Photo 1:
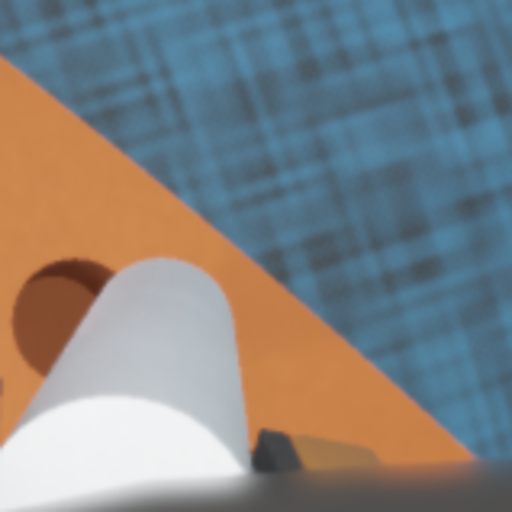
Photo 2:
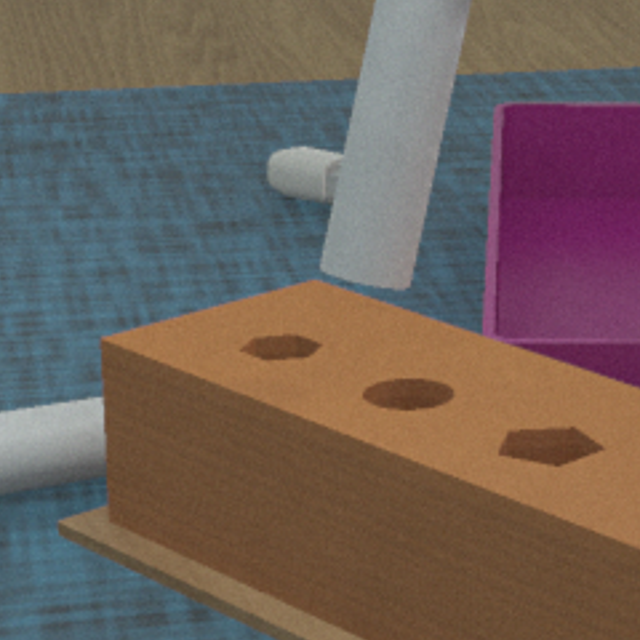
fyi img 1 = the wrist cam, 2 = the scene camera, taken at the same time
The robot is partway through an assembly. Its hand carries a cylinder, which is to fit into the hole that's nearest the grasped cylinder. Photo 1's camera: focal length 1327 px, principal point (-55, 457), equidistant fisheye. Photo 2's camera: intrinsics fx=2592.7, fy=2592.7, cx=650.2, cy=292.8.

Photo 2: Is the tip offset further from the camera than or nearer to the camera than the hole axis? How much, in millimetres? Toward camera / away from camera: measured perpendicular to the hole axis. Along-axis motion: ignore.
2.9 mm further
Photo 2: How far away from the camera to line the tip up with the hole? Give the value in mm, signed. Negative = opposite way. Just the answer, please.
-2.9
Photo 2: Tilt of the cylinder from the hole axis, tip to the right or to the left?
left
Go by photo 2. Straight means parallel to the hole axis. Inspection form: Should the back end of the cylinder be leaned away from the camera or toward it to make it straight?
The back end should be leaned 9° toward the camera.
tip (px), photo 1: (162, 329)
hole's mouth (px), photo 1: (75, 322)
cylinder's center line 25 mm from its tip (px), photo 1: (154, 364)
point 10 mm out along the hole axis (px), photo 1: (82, 319)
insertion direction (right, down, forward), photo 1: [0.00, -0.07, 1.00]
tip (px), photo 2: (364, 277)
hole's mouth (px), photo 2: (408, 394)
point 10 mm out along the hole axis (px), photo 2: (408, 345)
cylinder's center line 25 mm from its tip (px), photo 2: (391, 150)
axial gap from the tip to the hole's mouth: 22.9 mm
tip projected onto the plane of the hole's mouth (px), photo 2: (366, 389)
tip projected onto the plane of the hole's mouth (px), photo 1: (135, 333)
